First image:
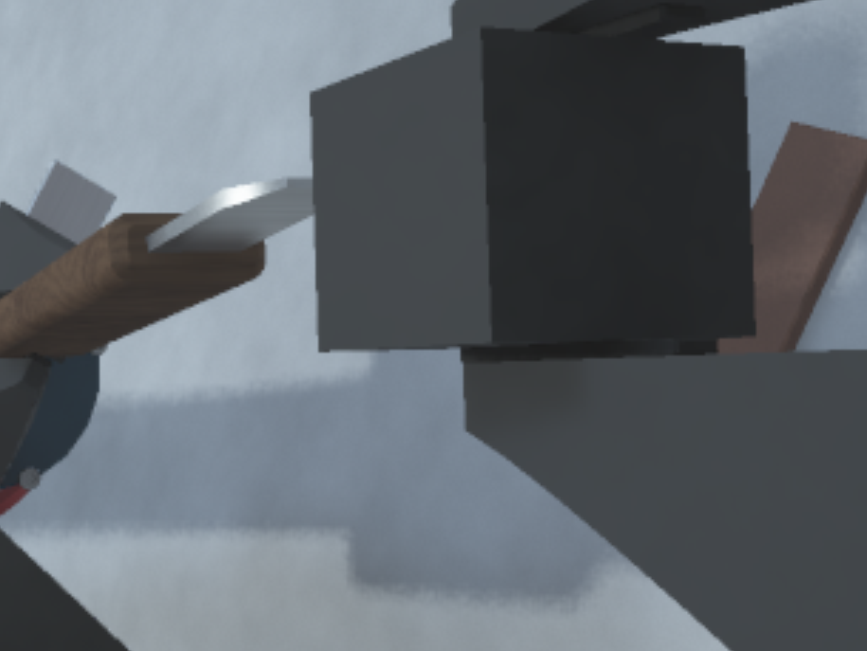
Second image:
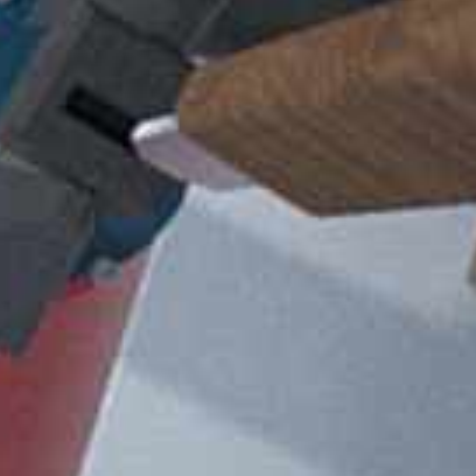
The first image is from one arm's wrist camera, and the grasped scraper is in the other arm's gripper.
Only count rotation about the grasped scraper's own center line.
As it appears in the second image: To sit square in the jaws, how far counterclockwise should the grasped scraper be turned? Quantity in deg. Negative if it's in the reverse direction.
+31

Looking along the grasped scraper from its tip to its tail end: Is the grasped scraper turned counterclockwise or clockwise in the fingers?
counterclockwise

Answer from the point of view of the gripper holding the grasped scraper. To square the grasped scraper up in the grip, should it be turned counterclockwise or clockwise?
counterclockwise
